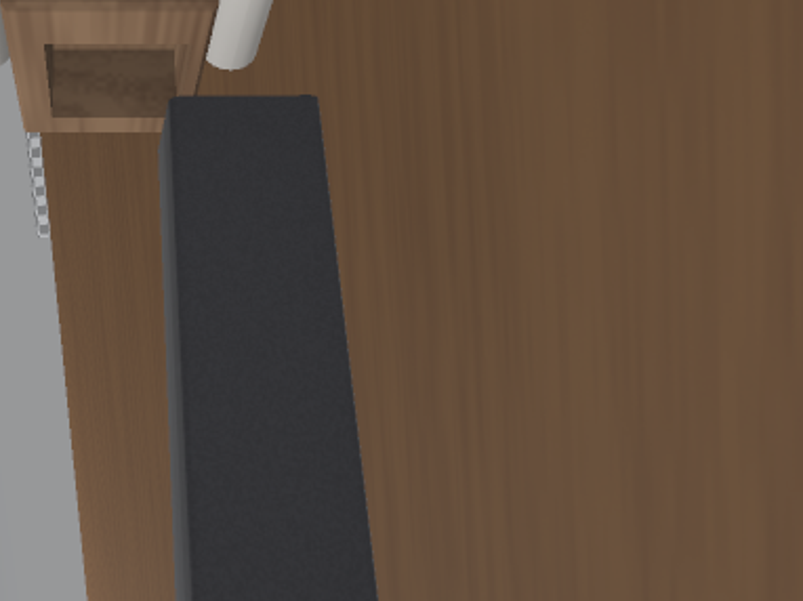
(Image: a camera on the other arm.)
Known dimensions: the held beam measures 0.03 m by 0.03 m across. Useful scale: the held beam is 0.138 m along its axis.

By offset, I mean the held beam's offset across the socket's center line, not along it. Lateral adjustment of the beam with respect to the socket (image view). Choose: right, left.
Left

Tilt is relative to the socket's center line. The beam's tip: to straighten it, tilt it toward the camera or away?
Away, by 4°.

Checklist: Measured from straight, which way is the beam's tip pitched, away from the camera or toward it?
The tip is pitched 4° toward the camera.
